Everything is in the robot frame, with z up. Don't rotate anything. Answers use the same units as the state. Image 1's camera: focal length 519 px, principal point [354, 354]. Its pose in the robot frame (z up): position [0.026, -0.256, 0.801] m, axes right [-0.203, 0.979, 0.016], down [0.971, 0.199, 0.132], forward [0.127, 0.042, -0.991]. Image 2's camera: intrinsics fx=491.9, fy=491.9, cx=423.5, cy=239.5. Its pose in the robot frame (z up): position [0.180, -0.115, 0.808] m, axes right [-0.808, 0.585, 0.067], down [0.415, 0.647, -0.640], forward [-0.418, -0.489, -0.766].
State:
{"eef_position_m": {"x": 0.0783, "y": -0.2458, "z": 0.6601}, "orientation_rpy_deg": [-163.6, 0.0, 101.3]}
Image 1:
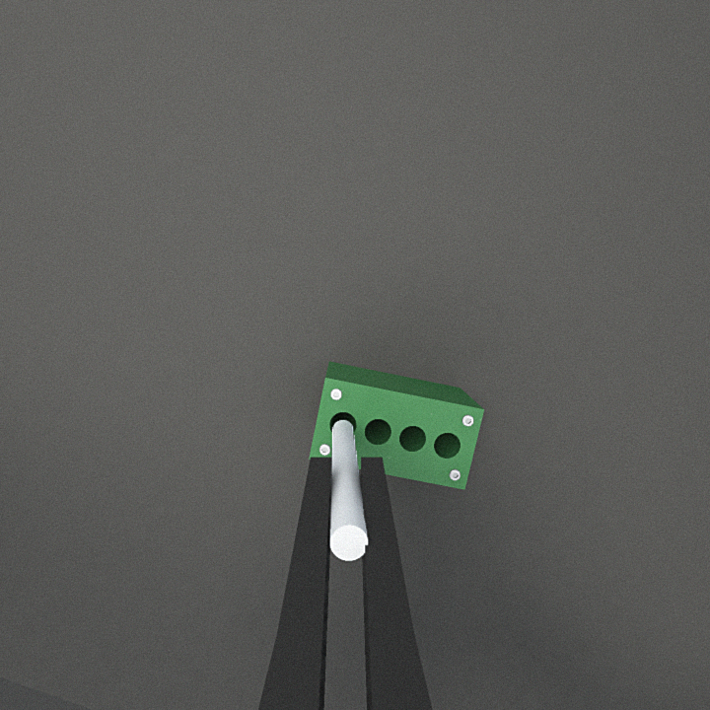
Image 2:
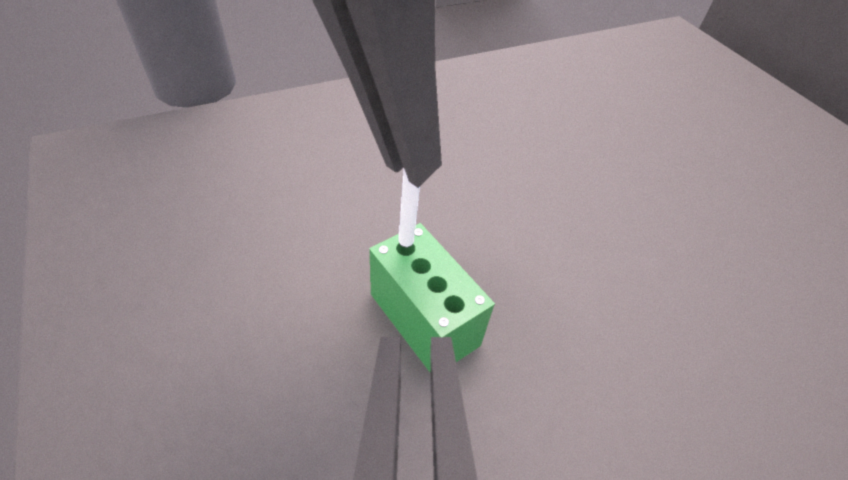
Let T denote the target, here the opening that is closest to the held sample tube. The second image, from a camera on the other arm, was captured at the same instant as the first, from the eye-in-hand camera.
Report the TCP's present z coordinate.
0.6601

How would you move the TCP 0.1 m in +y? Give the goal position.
{"x": 0.0783, "y": -0.1458, "z": 0.6601}

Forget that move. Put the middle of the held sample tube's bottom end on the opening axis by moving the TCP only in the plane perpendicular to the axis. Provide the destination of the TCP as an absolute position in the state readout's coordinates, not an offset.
{"x": 0.0782, "y": -0.2458, "z": 0.6601}
